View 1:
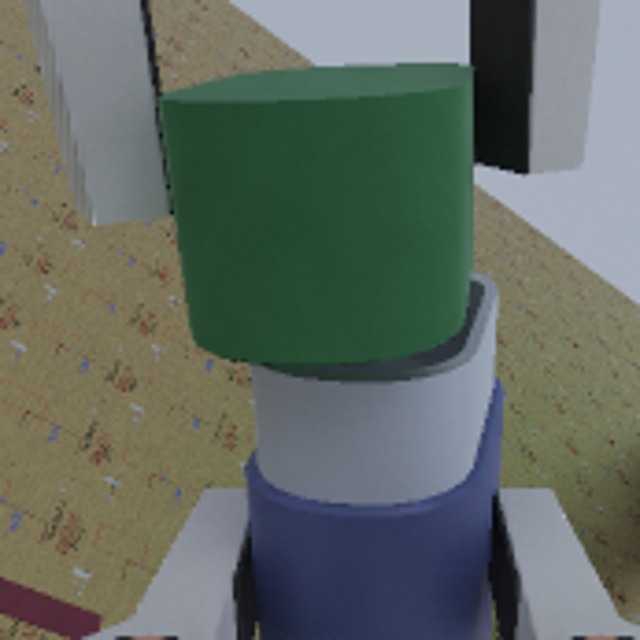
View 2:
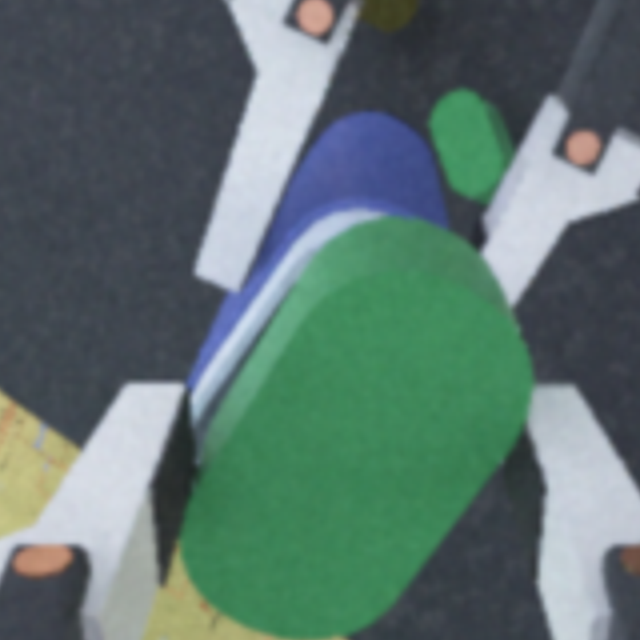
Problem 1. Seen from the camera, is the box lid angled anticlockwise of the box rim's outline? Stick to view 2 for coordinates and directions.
Yes

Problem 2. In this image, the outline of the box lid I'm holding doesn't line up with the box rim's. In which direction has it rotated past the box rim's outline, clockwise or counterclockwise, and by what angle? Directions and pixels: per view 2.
Counterclockwise, 4.2°.

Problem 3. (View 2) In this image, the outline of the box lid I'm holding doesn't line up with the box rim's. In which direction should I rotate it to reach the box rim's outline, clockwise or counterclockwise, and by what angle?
Clockwise, 4.2°.

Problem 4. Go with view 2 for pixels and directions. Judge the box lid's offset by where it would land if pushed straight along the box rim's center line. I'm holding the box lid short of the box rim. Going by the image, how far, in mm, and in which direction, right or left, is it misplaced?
5 mm, right

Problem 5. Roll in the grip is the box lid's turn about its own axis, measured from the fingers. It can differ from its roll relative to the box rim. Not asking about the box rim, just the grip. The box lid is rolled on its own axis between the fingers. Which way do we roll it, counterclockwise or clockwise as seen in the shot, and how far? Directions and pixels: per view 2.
Counterclockwise, 31.3°

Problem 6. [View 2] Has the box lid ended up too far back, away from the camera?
No

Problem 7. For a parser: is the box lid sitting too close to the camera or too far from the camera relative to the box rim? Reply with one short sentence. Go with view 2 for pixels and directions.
It is too close to the camera.

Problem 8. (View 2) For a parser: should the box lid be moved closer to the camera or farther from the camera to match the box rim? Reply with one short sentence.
It should be moved farther from the camera.
